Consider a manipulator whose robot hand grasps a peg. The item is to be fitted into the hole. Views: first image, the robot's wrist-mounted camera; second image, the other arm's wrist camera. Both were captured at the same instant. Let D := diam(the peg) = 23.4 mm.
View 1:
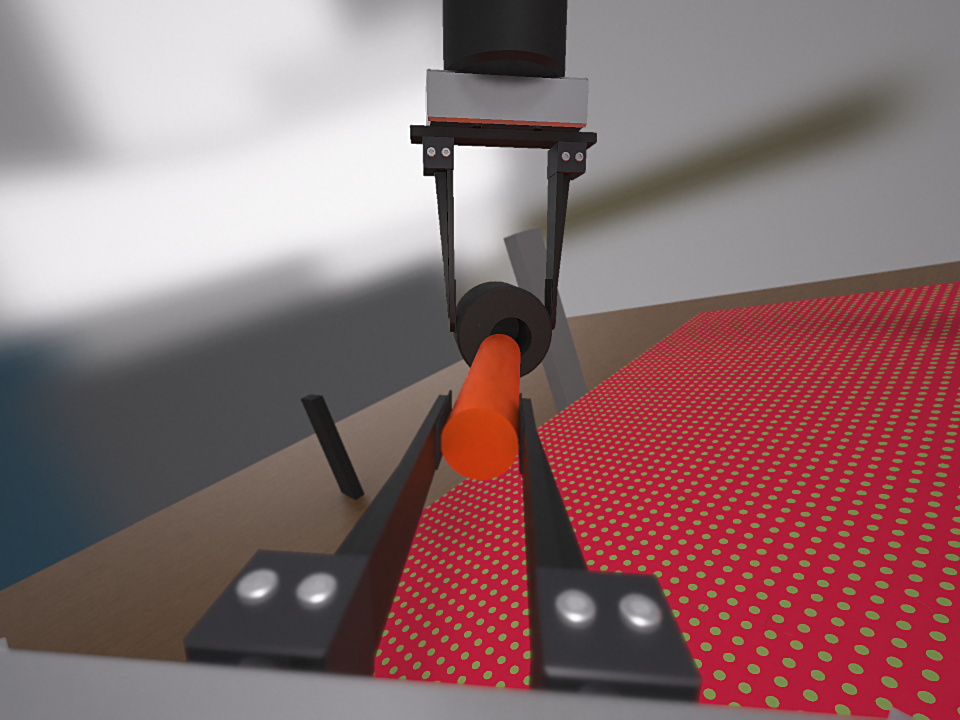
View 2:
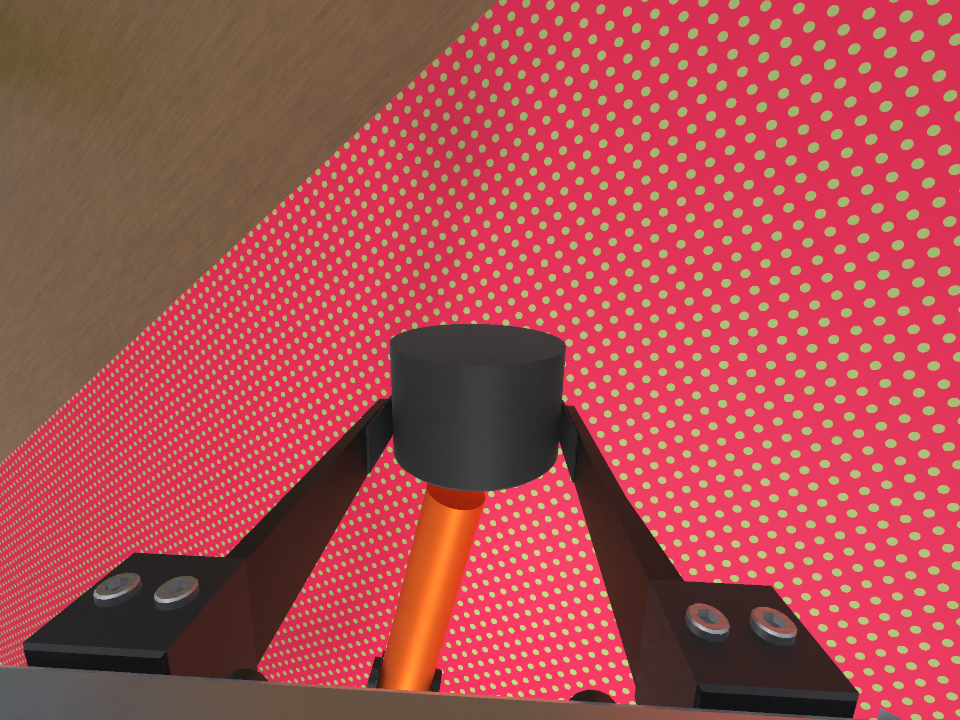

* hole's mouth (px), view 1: (510,338)
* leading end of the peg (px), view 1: (499,354)
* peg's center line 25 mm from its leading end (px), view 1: (496,366)
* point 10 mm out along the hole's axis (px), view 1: (514,342)
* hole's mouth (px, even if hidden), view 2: (485,446)
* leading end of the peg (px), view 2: (456,490)
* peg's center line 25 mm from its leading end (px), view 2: (442,543)
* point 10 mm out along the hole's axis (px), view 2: (484,471)
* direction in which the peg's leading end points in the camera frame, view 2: [0.24, -0.93, -0.28]
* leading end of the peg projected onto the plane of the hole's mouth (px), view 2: (456,439)
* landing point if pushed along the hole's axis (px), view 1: (492,346)
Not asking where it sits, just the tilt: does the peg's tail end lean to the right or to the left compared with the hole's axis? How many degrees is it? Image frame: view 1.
13° left
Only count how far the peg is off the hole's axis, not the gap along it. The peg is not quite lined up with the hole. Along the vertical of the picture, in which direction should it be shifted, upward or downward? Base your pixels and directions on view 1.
Upward
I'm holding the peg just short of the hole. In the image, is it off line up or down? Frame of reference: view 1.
down
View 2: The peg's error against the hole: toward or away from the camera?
Away
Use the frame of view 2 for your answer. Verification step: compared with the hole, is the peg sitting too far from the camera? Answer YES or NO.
YES
